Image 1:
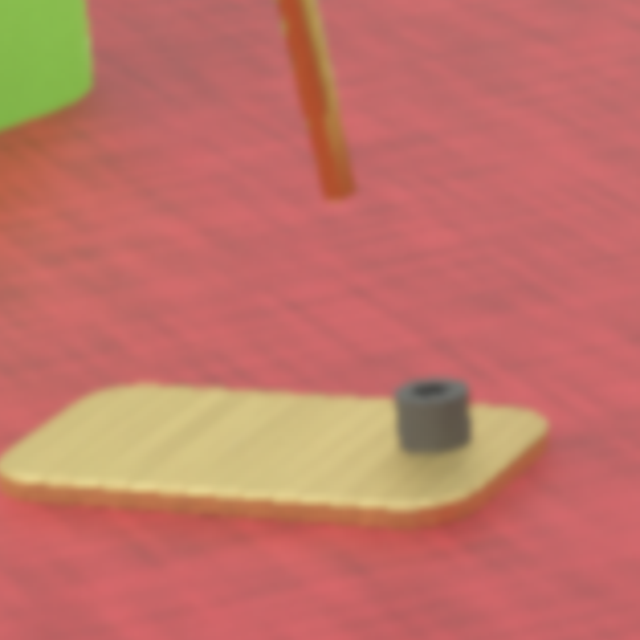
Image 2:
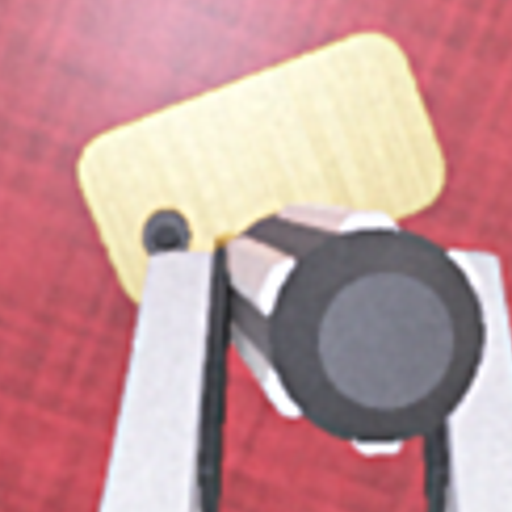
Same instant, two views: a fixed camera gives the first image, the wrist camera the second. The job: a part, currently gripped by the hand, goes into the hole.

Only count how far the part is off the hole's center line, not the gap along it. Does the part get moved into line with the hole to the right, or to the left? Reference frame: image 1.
right
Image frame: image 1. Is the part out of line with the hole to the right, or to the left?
left
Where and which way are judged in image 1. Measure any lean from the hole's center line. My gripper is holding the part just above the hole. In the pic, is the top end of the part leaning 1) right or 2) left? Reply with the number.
2
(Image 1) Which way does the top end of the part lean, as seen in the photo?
Left
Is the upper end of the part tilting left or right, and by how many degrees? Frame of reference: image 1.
Left, 7.2 degrees
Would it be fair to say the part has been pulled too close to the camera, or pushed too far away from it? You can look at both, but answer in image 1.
pushed
